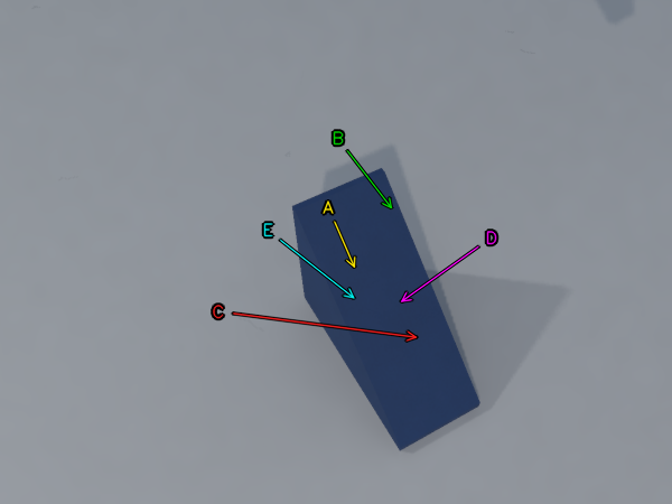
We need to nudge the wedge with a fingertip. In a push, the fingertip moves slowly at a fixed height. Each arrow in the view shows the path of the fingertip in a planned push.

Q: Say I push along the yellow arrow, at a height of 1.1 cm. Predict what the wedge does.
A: It slides along with almost no turn.
